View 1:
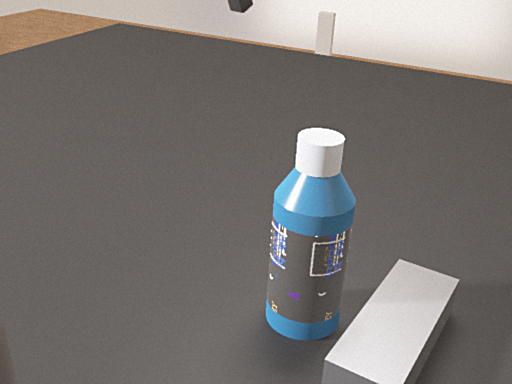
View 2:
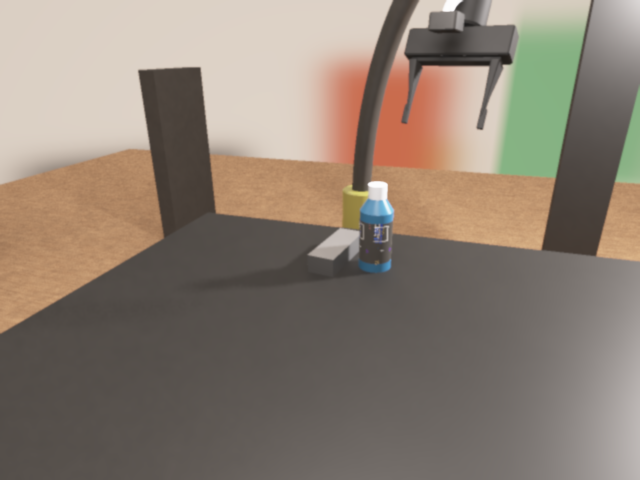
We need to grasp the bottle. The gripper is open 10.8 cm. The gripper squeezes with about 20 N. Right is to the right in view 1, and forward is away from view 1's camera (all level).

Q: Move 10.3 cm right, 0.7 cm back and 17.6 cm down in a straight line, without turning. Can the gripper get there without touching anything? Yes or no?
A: Yes
